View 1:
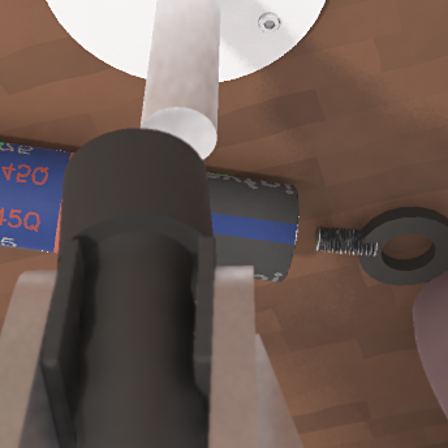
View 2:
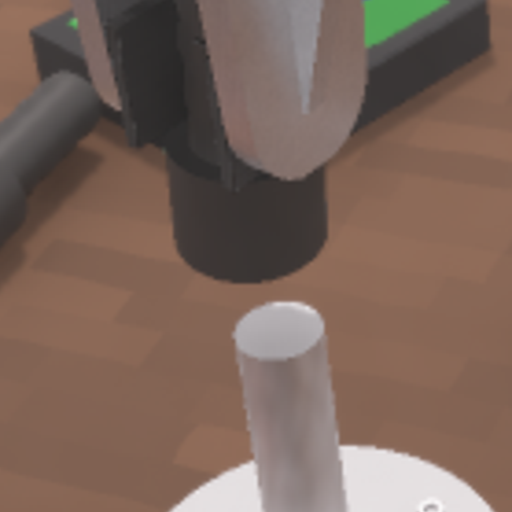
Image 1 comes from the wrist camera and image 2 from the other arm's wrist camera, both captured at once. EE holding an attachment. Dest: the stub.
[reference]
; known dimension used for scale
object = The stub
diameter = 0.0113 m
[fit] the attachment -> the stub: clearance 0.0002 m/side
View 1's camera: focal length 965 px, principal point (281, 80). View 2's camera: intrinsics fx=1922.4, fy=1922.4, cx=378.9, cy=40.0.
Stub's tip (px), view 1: (178, 137)
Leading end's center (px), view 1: (135, 180)
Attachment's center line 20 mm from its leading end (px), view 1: (138, 296)
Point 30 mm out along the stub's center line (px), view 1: (165, 297)
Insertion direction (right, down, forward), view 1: [-0.03, -0.60, 0.80]
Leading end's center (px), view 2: (251, 233)
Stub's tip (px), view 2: (278, 330)
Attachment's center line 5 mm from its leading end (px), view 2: (249, 202)
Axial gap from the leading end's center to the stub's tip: 11.7 mm
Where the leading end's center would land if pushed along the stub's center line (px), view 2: (262, 306)
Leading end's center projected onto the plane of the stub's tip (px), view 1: (142, 125)
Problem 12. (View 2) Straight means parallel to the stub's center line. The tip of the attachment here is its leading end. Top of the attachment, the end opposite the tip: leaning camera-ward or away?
Camera-ward
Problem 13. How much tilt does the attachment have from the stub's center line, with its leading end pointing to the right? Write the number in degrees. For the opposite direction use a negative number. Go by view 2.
-3
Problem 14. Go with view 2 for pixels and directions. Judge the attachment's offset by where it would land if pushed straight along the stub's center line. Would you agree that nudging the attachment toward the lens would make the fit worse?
No
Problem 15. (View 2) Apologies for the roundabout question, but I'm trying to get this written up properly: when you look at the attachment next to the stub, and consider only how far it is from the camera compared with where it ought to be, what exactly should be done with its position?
Move it closer to the camera
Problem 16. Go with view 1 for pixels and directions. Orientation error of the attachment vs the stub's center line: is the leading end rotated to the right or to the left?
Left
